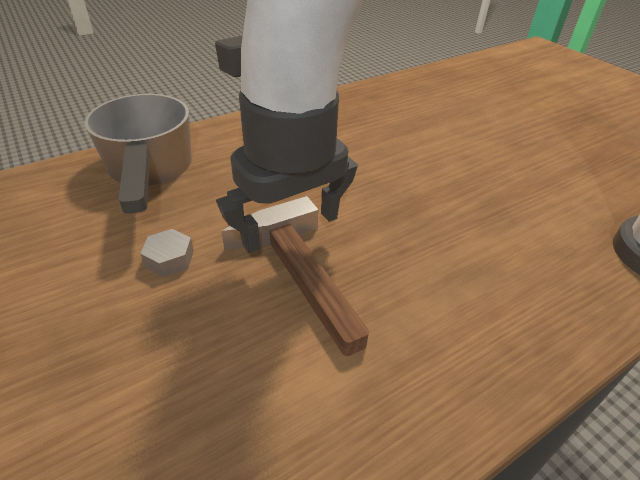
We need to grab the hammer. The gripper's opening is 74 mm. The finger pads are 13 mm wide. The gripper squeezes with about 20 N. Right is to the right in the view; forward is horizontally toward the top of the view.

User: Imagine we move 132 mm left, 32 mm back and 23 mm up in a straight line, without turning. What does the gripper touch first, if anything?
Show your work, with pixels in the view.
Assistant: Path of the gripper's tip: (291, 230) to (135, 232)
Height above the table: 29 mm to 52 mm
Nothing is in the way.
Answer: Nothing
